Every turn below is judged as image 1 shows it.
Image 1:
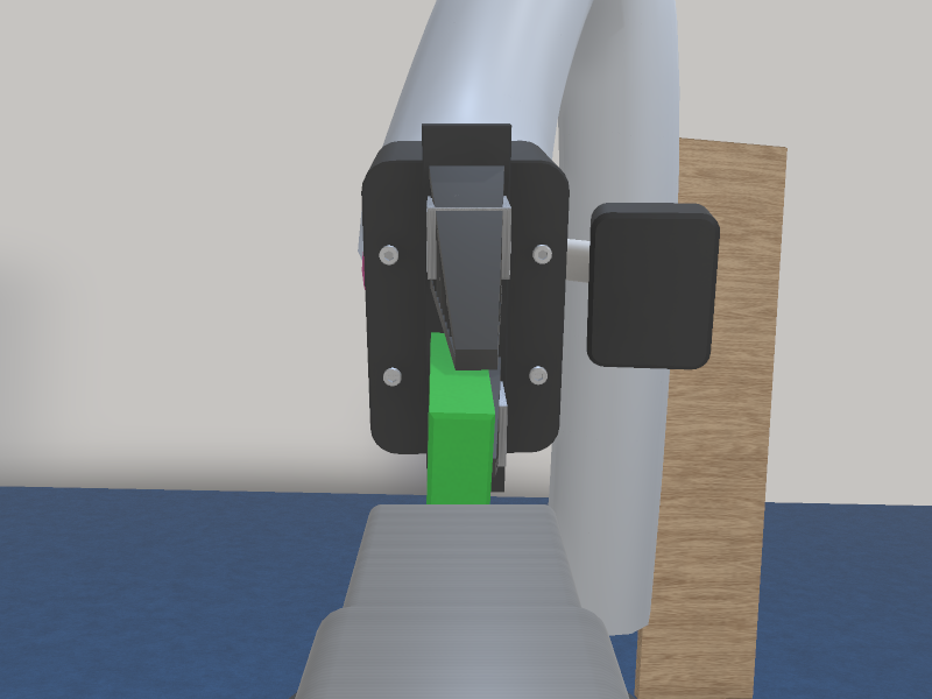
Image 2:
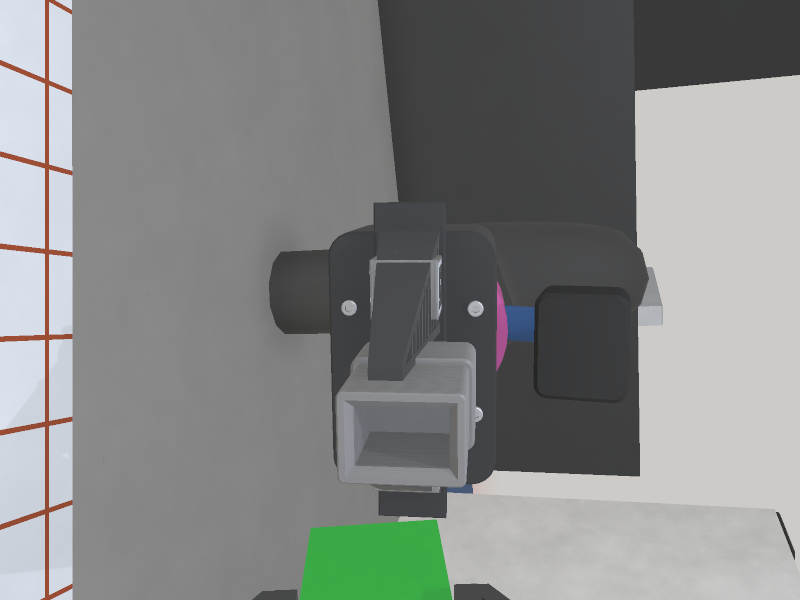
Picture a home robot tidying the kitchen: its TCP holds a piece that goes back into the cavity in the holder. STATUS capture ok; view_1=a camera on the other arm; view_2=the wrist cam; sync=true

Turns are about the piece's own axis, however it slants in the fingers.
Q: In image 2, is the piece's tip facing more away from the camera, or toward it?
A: away
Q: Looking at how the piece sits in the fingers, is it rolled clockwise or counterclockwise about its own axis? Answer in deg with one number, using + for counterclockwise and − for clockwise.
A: -2
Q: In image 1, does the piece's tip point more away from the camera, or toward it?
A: toward
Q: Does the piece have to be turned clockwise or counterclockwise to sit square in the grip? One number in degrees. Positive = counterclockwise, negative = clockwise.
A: 2
